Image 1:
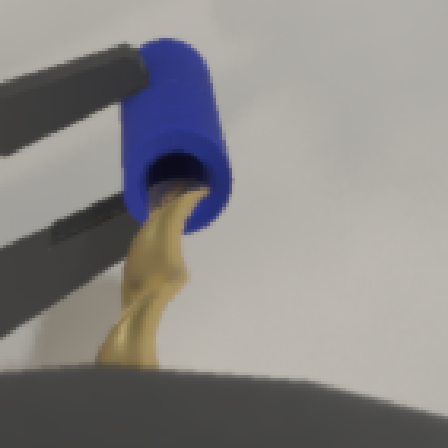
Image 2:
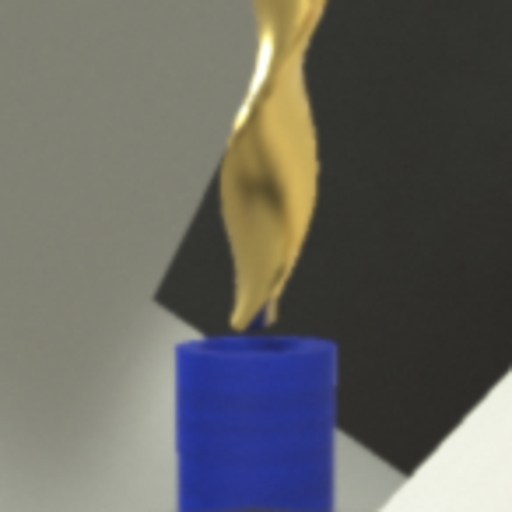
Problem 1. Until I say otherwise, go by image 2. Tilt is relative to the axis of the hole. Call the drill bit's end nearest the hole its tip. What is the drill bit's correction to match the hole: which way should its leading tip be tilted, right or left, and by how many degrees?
Right, 5 degrees

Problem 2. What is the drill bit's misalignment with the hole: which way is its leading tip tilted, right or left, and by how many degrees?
Left, 5 degrees

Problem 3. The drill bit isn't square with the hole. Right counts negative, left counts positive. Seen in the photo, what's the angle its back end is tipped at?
-5°

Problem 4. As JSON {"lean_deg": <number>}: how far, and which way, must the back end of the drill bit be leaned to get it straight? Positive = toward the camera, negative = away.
{"lean_deg": -15}

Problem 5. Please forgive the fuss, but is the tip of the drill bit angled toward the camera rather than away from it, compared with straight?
No
